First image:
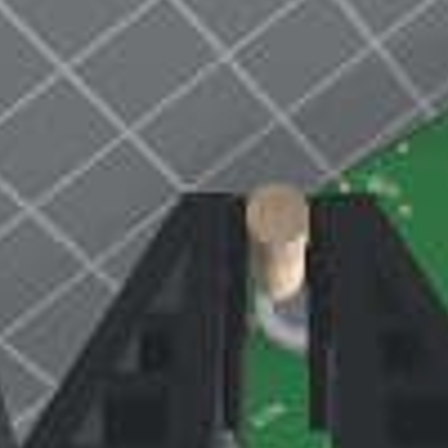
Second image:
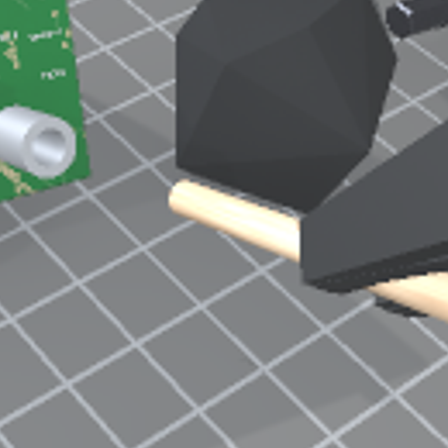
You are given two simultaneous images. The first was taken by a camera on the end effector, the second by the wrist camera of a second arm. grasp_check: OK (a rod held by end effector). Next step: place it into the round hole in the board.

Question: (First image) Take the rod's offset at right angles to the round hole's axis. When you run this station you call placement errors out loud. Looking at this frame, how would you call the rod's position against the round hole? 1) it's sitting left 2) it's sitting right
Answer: 1
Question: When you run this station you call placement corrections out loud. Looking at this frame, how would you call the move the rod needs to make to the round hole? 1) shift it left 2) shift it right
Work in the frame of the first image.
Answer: 2
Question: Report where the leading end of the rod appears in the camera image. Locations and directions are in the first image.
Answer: (277, 275)
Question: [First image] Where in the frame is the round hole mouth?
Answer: (299, 301)
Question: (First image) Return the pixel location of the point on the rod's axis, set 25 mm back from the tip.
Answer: (277, 251)
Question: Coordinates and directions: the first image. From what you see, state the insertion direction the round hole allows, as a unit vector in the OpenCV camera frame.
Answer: [0.00, 0.28, 0.96]
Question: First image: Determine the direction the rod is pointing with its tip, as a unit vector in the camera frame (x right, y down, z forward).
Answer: [0.00, 0.28, 0.96]
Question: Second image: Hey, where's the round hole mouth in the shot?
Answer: (49, 147)
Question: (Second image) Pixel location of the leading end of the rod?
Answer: (184, 198)
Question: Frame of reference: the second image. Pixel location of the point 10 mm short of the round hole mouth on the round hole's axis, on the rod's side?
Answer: (79, 159)
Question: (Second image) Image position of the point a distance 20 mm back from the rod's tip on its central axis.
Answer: (277, 233)
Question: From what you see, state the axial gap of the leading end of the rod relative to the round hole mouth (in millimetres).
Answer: 35
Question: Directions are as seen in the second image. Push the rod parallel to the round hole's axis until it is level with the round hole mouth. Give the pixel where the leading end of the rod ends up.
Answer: (62, 152)
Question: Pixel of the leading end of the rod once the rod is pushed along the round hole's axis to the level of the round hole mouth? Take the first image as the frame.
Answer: (277, 300)
